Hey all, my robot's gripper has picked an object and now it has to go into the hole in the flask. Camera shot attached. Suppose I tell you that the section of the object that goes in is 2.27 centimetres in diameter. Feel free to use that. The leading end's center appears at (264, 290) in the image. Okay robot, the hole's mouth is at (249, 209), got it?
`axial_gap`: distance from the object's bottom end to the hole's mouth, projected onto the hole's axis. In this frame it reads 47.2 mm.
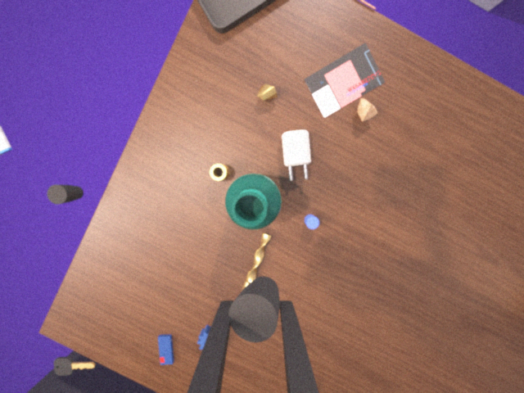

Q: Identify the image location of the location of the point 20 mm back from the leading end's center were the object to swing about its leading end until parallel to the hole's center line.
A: (263, 308)
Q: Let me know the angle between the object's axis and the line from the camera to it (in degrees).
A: 26
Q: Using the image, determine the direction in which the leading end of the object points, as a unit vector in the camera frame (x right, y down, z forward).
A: [0.18, -0.06, 0.98]
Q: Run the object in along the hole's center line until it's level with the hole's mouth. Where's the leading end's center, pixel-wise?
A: (265, 262)
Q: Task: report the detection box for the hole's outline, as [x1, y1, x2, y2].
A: [234, 195, 263, 224]
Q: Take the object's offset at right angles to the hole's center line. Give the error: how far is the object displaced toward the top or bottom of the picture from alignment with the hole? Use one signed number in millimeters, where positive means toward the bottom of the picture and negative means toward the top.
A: +42.8 mm
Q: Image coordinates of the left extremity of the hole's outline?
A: (234, 209)
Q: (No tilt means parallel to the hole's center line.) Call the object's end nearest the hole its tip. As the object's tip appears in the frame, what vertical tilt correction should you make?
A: Tip tilted up
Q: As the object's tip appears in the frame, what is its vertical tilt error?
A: Tip tilted down
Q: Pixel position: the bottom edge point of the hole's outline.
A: (249, 224)
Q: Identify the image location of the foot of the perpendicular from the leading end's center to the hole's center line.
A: (243, 221)
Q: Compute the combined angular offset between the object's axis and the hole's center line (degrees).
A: 10
